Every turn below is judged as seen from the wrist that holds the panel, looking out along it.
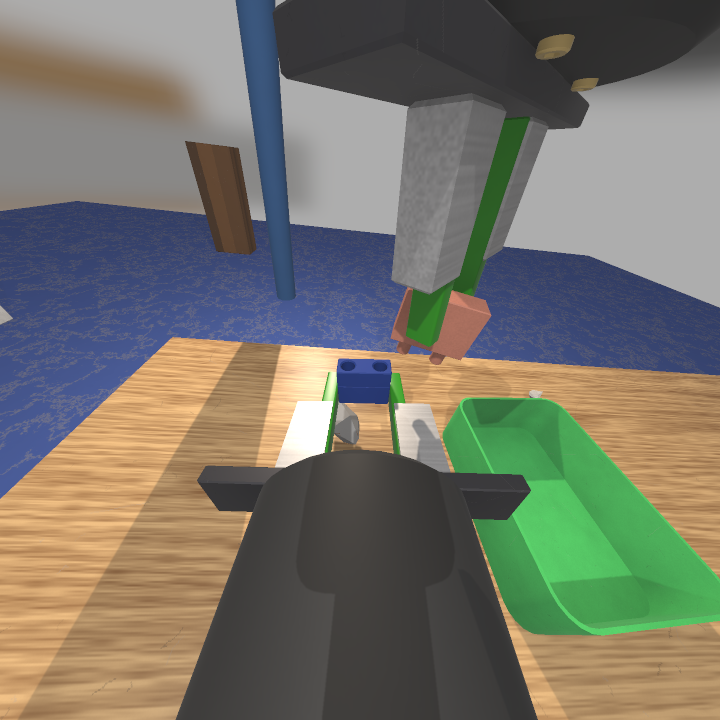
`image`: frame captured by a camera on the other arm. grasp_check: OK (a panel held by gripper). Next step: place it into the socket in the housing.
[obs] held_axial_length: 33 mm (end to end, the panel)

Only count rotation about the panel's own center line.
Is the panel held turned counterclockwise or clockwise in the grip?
counterclockwise
